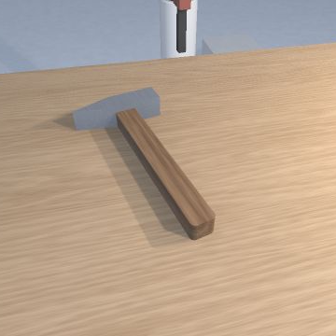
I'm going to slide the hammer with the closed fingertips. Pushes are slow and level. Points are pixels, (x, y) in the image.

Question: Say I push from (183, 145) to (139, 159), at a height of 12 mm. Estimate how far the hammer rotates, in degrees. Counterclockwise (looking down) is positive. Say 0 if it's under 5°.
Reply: -20
